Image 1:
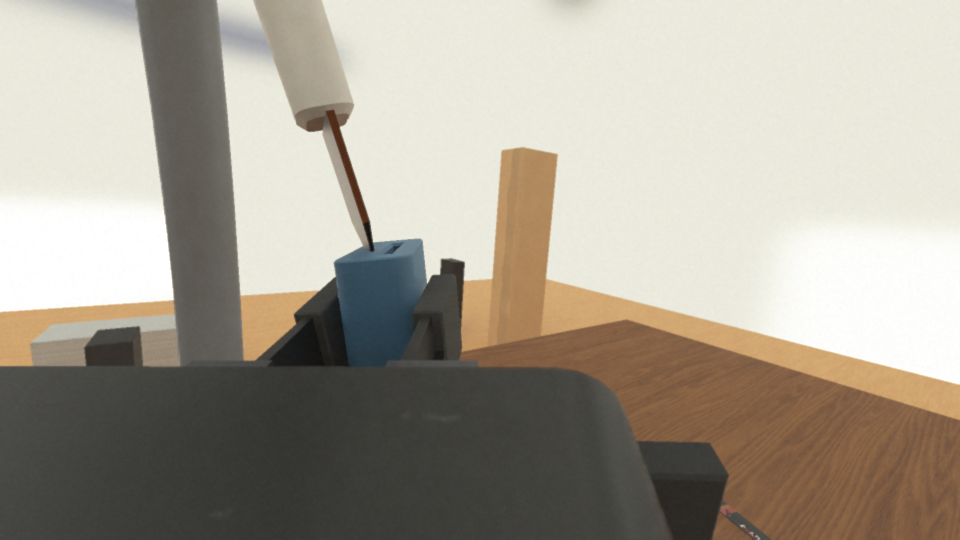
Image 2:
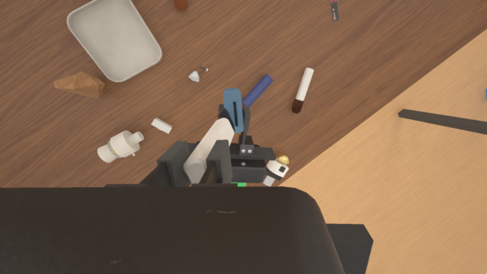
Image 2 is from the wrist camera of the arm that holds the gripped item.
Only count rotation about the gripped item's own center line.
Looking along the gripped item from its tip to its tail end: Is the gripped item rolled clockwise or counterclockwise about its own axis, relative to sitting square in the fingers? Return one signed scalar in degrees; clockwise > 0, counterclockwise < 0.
19
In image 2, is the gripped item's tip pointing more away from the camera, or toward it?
away
